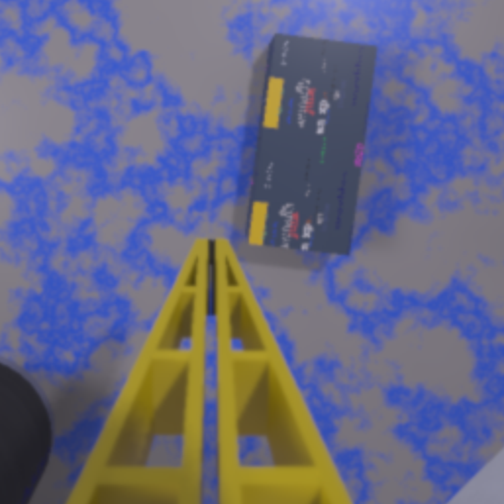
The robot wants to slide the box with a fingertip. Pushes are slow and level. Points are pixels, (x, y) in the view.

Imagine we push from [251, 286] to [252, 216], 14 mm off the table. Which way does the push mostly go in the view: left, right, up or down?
up

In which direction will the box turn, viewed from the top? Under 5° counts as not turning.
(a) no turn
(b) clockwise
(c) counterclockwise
b
